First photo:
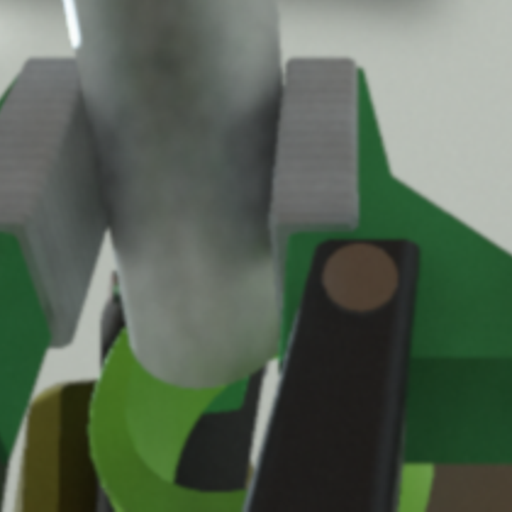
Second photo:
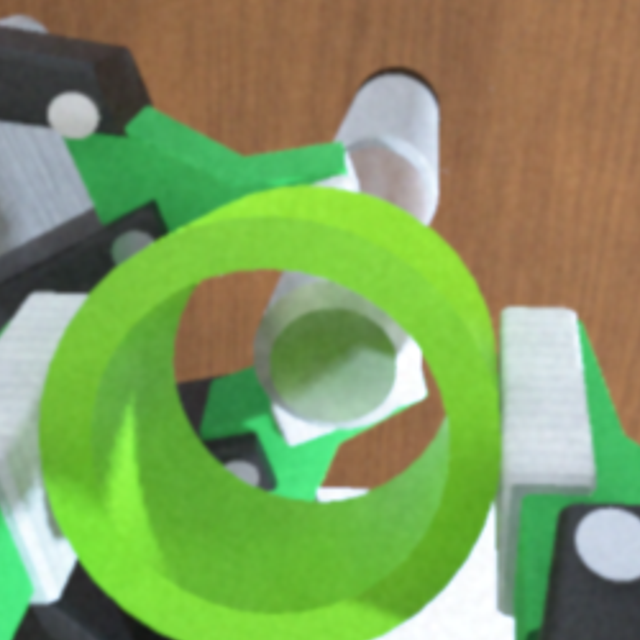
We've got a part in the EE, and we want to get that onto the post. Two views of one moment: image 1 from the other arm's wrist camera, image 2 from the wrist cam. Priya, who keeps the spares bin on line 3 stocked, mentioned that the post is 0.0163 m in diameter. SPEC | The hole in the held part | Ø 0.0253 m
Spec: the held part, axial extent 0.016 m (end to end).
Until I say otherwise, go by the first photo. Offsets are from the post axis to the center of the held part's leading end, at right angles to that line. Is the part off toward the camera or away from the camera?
toward the camera
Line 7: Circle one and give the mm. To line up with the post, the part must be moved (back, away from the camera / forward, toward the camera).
Back, away from the camera, 1 mm
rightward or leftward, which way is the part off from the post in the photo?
rightward
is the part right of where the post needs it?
yes
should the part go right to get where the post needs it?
no
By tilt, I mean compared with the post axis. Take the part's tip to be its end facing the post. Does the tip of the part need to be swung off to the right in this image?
Yes.
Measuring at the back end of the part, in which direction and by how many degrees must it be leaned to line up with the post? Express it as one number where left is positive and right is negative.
+10°
